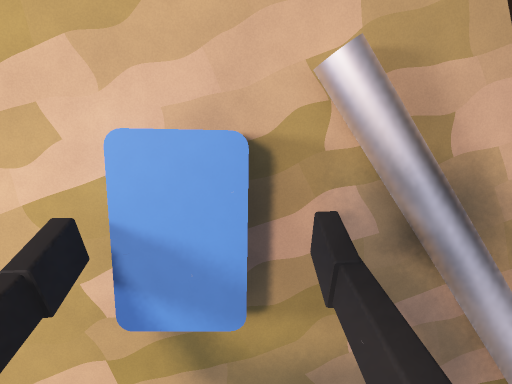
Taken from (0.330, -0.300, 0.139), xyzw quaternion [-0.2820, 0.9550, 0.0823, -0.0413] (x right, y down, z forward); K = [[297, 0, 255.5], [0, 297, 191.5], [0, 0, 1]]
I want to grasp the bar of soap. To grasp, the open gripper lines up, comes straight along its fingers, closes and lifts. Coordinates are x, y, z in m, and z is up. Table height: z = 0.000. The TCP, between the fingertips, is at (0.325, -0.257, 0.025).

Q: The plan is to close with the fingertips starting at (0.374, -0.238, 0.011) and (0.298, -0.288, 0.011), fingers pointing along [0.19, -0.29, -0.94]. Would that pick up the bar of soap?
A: Yes.
